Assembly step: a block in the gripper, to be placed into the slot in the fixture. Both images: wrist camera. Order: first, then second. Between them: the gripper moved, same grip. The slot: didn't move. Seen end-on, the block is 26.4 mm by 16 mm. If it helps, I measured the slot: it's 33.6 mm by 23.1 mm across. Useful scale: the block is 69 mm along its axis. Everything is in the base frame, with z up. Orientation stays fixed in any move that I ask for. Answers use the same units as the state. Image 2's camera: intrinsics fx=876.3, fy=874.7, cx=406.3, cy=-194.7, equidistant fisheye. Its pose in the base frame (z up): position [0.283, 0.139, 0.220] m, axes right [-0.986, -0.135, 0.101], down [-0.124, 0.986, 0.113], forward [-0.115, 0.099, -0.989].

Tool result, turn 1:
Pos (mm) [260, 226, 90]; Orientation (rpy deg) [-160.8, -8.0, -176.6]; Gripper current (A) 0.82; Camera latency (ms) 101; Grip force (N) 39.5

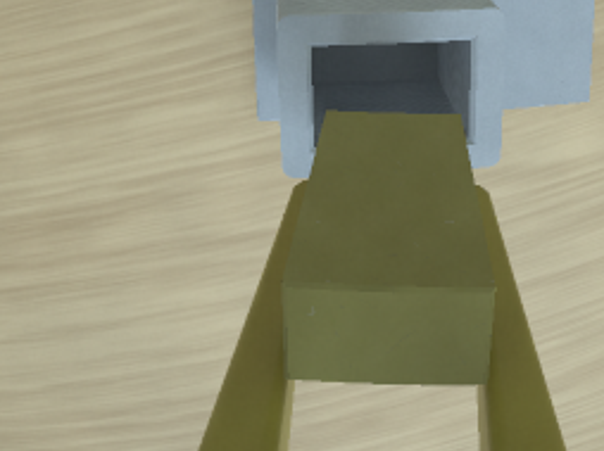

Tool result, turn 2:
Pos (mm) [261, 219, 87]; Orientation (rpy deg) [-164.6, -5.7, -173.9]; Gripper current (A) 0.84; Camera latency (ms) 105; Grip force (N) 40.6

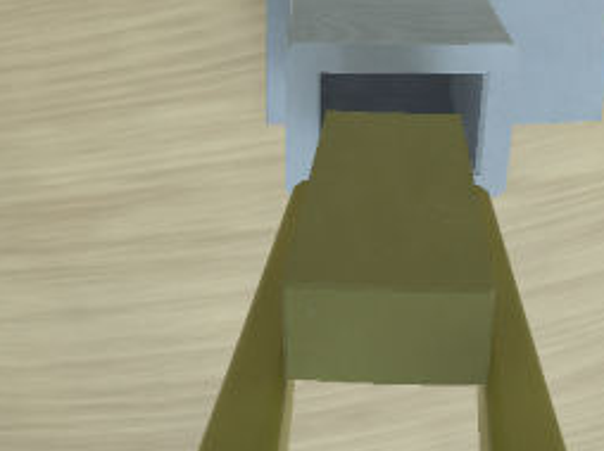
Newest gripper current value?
0.84 A
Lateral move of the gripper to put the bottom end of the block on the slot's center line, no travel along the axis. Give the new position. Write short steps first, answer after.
Now at [261, 219, 87]
Move by [-2, -1, 0]
x: 261 - 2 = 259
y: 219 - 1 = 218
z: 87 + 0 = 87
So: [259, 218, 87]
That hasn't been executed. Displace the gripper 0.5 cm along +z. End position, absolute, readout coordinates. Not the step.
[261, 219, 92]
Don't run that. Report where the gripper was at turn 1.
[260, 226, 90]
